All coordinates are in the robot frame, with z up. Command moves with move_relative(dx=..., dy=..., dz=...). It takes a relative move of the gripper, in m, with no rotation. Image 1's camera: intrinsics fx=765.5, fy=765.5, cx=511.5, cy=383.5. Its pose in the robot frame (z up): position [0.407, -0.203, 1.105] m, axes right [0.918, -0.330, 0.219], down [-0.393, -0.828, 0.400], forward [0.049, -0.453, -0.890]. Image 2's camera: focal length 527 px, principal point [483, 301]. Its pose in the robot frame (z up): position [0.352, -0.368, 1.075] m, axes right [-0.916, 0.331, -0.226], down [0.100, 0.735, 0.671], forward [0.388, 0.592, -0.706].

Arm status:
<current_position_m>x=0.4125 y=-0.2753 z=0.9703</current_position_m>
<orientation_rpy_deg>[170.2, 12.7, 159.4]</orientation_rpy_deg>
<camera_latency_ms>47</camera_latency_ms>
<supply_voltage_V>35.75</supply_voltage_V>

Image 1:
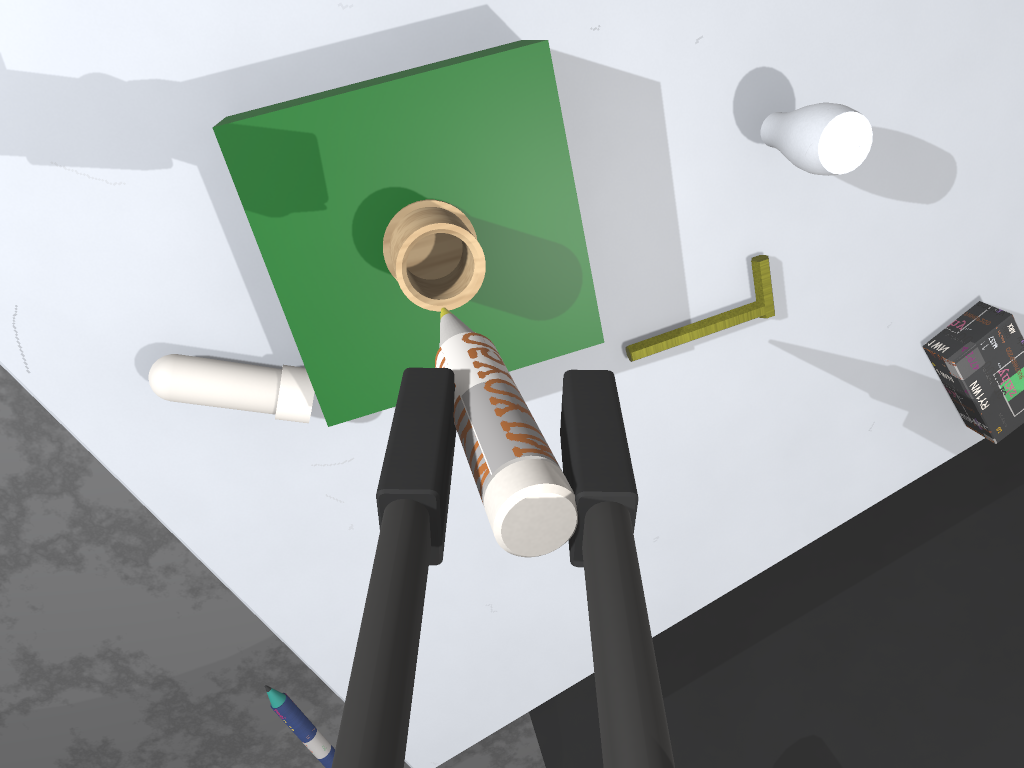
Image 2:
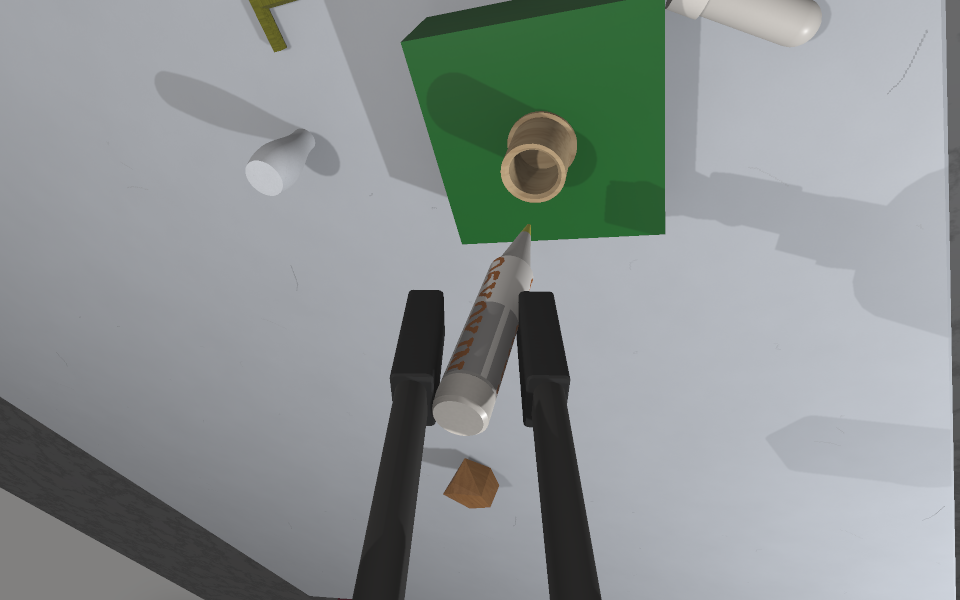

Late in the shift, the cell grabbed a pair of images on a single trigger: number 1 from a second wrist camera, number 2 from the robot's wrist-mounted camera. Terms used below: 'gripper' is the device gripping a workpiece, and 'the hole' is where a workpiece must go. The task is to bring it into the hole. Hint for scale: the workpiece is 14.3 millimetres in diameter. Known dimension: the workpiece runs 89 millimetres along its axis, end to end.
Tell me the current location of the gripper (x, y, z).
x=0.4125 y=-0.2753 z=0.9703

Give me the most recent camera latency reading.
47 ms

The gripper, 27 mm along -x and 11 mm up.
move_relative(dx=-0.0270, dy=0.0000, dz=0.0110)

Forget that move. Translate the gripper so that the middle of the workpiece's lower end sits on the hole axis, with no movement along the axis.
move_relative(dx=0.0044, dy=-0.0009, dz=0.0000)
